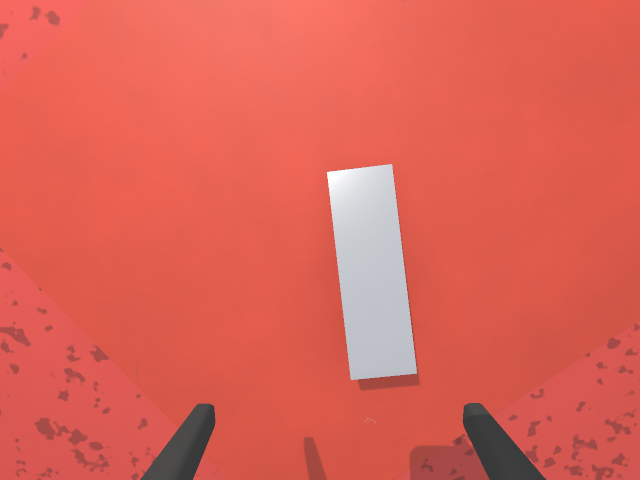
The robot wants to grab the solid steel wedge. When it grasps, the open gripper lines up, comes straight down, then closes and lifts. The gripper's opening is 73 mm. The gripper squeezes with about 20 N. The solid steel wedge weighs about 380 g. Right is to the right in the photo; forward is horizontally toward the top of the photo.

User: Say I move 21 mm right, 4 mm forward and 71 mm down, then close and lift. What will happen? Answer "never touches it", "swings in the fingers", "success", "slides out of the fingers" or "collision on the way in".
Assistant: never touches it

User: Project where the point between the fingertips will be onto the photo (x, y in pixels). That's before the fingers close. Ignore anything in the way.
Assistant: (378, 310)
